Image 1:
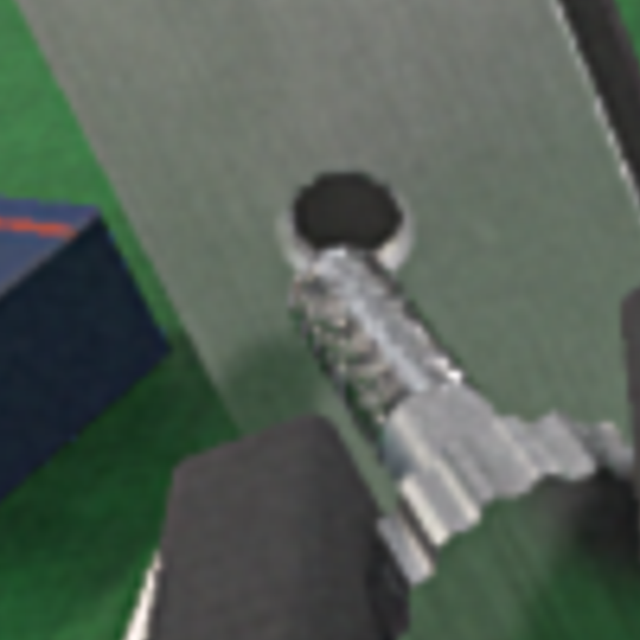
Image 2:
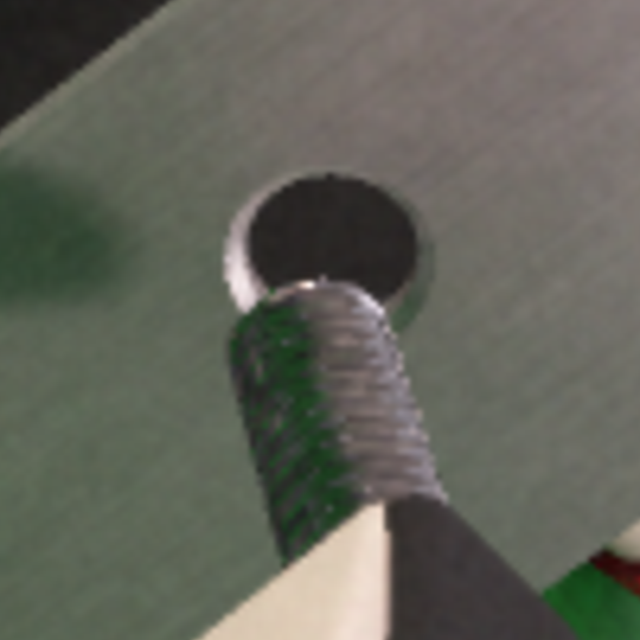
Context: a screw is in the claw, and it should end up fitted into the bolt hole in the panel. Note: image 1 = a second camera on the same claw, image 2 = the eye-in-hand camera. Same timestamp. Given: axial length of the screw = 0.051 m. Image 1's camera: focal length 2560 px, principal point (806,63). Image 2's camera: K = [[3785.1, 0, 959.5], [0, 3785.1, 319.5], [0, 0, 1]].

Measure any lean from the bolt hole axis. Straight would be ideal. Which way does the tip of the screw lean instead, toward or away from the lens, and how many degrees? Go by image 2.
Toward the lens, 13°
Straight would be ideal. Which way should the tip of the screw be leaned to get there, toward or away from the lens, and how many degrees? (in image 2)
Away from the lens, 13°
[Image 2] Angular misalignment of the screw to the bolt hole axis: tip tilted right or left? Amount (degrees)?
Left, 13 degrees
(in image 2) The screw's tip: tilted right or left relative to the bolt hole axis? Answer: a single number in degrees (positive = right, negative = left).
-13
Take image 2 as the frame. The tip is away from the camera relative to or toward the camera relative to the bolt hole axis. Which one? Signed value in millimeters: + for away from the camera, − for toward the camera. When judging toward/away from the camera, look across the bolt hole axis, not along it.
0.4
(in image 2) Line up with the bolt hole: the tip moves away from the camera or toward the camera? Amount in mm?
Toward, 0.4 mm
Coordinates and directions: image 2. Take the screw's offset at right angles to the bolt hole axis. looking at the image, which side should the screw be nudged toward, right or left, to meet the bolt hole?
right
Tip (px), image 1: (341,295)
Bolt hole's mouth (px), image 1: (345,228)
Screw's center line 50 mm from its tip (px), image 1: (561,621)
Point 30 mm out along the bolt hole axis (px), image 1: (324,449)
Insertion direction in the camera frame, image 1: [-0.12, -0.42, 0.90]
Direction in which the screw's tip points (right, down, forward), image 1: [-0.40, -0.28, 0.87]
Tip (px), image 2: (308,341)
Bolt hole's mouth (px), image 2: (331,261)
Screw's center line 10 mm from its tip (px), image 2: (348,477)
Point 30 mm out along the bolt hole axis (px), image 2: (307,549)
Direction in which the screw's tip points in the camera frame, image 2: [-0.31, -0.61, 0.73]
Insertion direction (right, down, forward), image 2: [-0.12, -0.42, 0.90]
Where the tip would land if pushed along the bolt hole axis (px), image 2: (315,267)
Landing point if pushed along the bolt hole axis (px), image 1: (346,238)
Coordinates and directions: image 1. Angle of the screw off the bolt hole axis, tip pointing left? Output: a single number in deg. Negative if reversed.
16
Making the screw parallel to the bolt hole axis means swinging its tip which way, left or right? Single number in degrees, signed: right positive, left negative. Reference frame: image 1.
16
